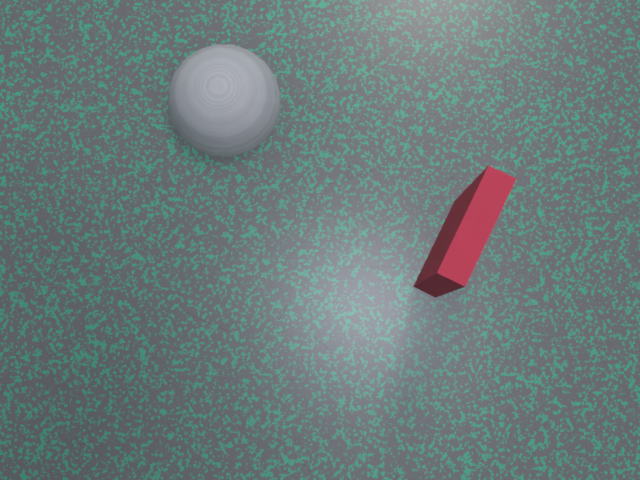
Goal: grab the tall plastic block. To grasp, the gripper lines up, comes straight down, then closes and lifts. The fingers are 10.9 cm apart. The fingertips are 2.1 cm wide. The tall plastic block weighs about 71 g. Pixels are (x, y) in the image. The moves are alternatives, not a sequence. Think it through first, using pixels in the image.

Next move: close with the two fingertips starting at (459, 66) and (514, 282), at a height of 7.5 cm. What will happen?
Way in: clear.
The fingers overlap it by 2.9 cm from their tips.
They only catch its edge, so the first finger pushes it aside.
Answer: A finger catches its edge, and pushes it aside.

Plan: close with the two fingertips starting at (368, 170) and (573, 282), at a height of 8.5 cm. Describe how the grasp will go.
Way in: clear.
The fingers overlap it by 1.9 cm from their tips.
Width at the pads: 1.4 cm
Once gripped, the pads press on it head-on.
Weight: about 71 g
Center of mass: (459, 238), 0.2 cm horizontally from the middle of where it's gripped
The pads can hold that.
Answer: It's held firmly, and lifts cleanly.

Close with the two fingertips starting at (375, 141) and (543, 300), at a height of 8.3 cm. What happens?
Way in: clear.
The fingers overlap it by 2.1 cm from their tips.
Width at the pads: 2.1 cm
Once gripped, the pads press on it head-on.
Weight: about 71 g
Center of mass: (459, 238), 0.1 cm horizontally from the middle of where it's gripped
The pads can hold that.
Answer: It's held firmly, and lifts cleanly.

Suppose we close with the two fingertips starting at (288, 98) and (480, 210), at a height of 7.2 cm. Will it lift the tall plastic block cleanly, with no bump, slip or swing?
Way in: a finger hits the tall plastic block at (484, 221).
Answer: No

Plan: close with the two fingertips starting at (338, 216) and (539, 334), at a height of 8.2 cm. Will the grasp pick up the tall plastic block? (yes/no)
Way in: clear.
The fingers overlap it by 2.2 cm from their tips.
Width at the pads: 1.5 cm
Once gripped, the pads press on it head-on.
Weight: about 71 g
Center of mass: (459, 238), 2.3 cm horizontally from the middle of where it's gripped
The pads can hold that.
Answer: yes
